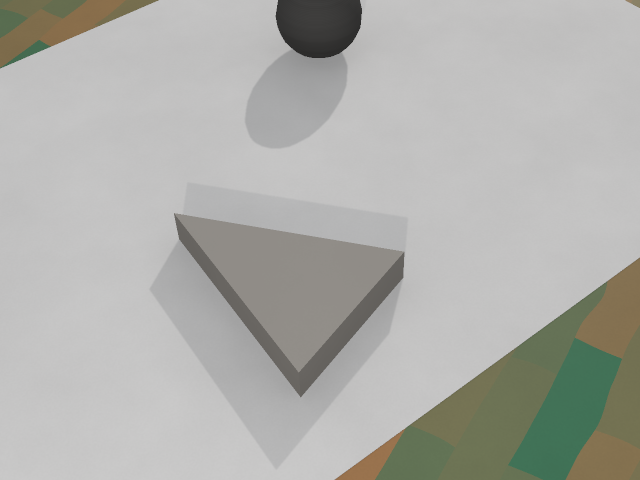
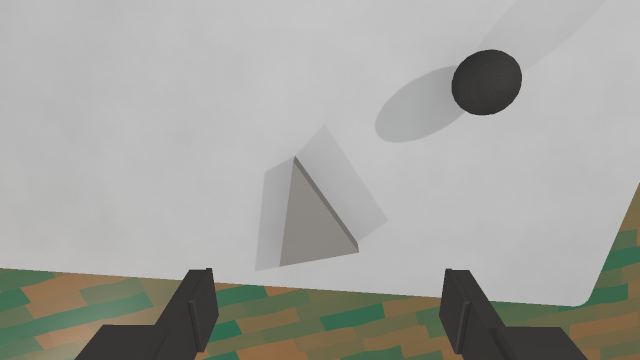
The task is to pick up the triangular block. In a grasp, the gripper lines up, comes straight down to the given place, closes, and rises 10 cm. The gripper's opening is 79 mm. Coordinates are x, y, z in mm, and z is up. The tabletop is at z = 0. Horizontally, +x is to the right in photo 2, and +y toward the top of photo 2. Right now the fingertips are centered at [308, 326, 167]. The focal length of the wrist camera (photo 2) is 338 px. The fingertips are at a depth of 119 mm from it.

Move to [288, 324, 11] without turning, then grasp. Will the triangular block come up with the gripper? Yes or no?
Yes
